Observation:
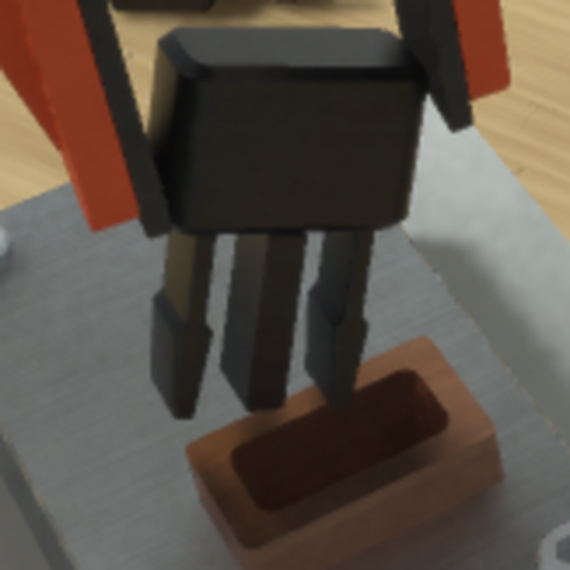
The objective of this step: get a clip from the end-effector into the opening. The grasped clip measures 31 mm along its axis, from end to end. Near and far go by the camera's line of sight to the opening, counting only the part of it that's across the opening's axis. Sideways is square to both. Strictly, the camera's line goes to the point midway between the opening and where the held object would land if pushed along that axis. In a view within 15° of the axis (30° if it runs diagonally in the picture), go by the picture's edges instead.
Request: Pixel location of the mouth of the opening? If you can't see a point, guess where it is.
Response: x=340, y=438
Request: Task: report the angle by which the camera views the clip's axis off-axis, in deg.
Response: 63°
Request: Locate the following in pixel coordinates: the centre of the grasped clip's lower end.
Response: x=250, y=392
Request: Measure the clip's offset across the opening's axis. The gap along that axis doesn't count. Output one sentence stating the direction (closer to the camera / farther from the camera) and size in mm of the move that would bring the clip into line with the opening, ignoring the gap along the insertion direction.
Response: Move it 4 mm closer to the camera.
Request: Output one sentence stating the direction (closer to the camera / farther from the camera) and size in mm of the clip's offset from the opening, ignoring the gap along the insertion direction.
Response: The clip is 4 mm farther from the camera.
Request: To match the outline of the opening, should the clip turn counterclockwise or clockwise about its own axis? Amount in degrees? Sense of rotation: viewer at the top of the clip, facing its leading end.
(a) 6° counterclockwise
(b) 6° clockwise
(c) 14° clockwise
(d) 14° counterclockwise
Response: a
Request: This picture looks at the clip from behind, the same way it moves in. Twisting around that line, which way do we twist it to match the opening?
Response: Counterclockwise.
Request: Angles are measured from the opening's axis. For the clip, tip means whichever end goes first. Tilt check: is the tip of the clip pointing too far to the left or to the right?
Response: left
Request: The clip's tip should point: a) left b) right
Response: b
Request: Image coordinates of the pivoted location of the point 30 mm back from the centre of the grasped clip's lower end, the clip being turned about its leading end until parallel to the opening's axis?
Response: x=174, y=120
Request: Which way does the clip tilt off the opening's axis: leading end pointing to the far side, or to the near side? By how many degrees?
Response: Near side, 17°
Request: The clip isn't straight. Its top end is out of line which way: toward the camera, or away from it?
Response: away
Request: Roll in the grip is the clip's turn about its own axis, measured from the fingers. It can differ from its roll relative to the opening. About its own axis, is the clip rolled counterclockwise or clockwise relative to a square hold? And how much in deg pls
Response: Counterclockwise, 3°
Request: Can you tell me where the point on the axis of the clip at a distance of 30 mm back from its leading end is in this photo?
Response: x=295, y=52
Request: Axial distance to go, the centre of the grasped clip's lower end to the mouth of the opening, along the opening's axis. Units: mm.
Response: 4 mm
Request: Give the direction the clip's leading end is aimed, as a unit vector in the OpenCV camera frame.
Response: [-0.20, 0.93, 0.31]
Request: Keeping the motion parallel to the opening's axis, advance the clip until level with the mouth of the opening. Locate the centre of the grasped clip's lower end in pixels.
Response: x=259, y=422
